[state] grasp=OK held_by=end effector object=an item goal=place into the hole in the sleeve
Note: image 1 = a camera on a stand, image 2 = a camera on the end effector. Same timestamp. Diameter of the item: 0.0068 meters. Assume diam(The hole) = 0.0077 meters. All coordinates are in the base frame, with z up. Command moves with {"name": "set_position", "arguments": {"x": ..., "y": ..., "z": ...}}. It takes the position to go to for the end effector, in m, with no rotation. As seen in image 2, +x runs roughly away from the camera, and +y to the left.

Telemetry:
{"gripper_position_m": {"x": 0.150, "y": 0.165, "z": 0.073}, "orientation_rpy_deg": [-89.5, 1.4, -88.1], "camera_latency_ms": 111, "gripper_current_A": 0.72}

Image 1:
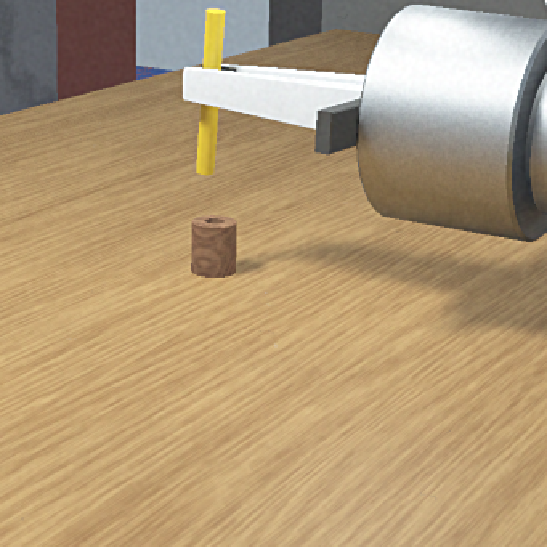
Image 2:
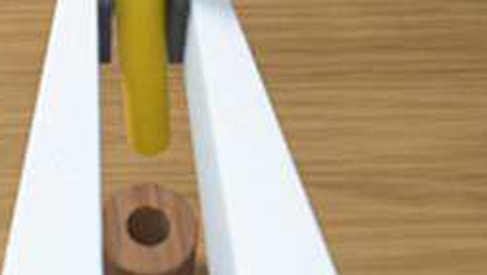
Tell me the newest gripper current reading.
0.72 A
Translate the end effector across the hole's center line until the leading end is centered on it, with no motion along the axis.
{"name": "set_position", "arguments": {"x": 0.146, "y": 0.165, "z": 0.073}}
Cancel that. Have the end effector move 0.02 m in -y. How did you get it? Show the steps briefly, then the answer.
Now at {"x": 0.150, "y": 0.165, "z": 0.073}
Move by {"x": 0.000, "y": -0.020, "z": 0.000}
x: 0.150 + 0.000 = 0.150
y: 0.165 - 0.020 = 0.145
z: 0.073 + 0.000 = 0.073
So: {"name": "set_position", "arguments": {"x": 0.150, "y": 0.145, "z": 0.073}}
